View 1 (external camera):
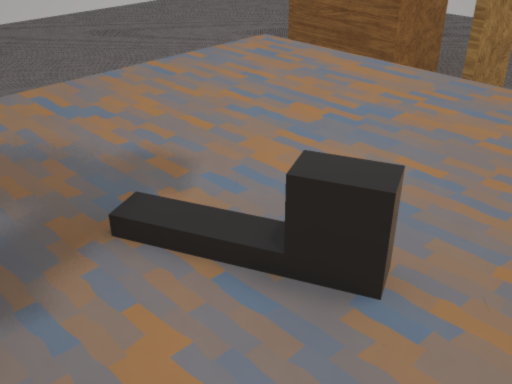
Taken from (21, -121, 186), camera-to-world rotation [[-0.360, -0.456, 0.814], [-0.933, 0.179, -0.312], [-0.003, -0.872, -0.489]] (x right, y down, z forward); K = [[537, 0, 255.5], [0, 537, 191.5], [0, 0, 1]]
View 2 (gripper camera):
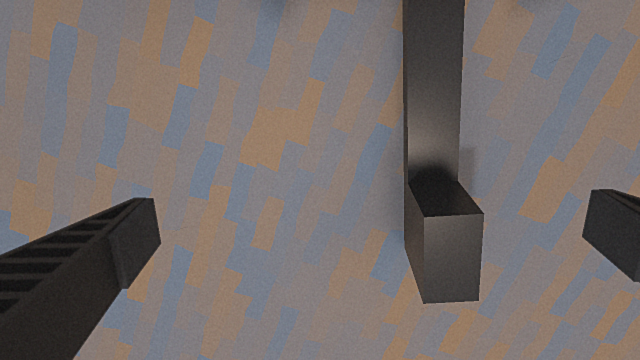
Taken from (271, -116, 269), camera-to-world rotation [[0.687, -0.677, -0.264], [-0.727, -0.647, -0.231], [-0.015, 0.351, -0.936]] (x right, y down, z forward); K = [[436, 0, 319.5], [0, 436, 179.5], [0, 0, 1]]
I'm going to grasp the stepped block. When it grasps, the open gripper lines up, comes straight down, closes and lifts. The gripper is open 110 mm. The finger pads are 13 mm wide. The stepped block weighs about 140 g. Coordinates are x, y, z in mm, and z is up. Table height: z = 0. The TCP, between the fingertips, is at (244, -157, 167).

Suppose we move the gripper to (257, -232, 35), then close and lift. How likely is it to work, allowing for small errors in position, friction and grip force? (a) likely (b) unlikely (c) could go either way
c

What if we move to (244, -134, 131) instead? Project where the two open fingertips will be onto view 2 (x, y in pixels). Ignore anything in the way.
(141, 128) and (480, 120)

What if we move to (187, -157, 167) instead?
(45, 345) and (420, 341)

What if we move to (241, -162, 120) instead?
(209, 177) and (514, 171)

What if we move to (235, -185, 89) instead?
(260, 196) and (508, 191)
